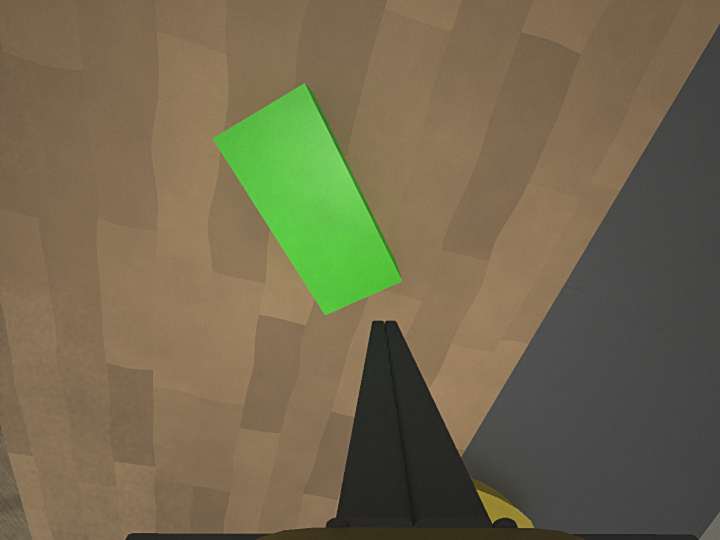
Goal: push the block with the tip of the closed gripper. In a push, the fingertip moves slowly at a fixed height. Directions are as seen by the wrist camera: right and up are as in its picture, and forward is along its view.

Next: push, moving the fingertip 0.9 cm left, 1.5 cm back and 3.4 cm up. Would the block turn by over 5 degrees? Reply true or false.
true

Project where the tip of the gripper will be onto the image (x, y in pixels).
[366, 261]

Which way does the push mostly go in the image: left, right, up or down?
up
